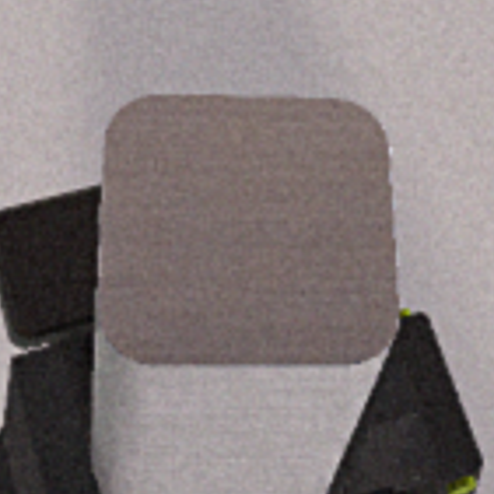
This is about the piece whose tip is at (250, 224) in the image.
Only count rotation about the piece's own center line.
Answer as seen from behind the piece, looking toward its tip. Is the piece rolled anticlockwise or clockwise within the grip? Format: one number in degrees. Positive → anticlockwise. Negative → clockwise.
17
